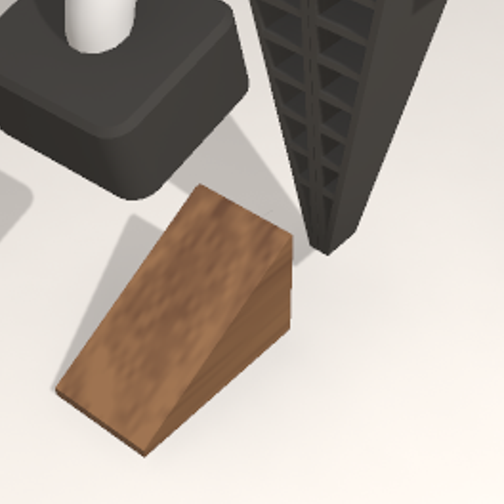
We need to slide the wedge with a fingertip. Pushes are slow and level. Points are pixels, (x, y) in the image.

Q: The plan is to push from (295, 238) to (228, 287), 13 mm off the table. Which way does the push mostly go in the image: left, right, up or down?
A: left

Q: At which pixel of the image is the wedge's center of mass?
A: (195, 313)

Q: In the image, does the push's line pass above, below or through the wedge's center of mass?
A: Through it

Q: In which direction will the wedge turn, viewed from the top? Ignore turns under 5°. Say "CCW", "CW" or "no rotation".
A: no rotation
